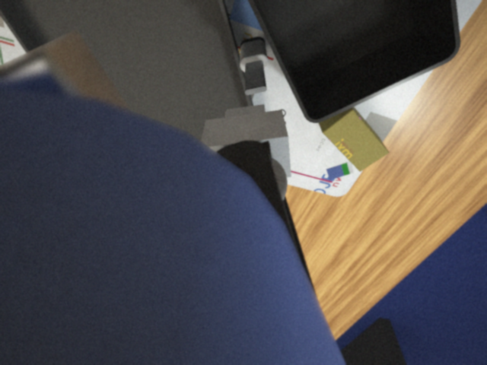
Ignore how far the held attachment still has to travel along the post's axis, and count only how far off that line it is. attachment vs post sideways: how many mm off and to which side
5.3 mm, left
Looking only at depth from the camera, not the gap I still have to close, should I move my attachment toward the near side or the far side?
Toward the near side.
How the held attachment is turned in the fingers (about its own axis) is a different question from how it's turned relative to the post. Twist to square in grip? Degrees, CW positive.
-12°
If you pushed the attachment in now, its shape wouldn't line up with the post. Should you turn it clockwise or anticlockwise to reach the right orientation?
Turn it anticlockwise.
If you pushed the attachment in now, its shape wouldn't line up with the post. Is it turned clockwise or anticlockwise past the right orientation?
It's turned clockwise past it.
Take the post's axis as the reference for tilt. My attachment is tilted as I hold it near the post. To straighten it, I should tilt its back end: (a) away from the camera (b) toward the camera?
a
